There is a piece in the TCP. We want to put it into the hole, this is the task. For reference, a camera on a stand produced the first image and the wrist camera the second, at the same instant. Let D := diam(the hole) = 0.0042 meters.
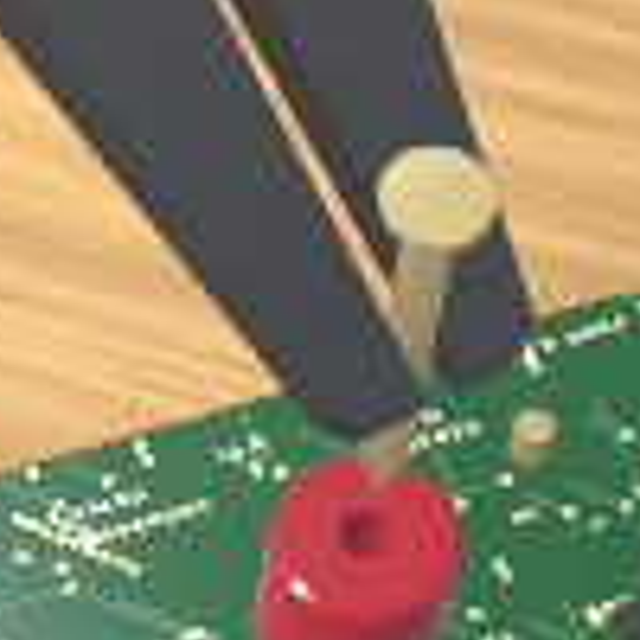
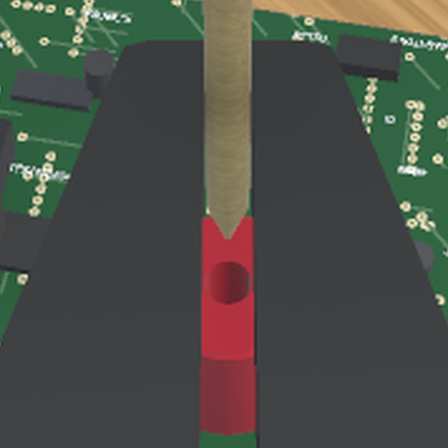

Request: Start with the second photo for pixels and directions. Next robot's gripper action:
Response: It's lined up and straight, so push it straight in.
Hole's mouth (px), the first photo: (365, 534)
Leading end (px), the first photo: (377, 485)
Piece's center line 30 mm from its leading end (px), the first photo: (422, 267)
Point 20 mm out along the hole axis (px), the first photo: (394, 394)
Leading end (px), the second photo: (227, 236)
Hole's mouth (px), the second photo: (228, 282)
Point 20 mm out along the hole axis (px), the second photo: (227, 156)
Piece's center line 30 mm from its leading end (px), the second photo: (227, 23)
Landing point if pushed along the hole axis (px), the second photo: (228, 280)
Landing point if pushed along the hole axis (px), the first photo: (367, 535)
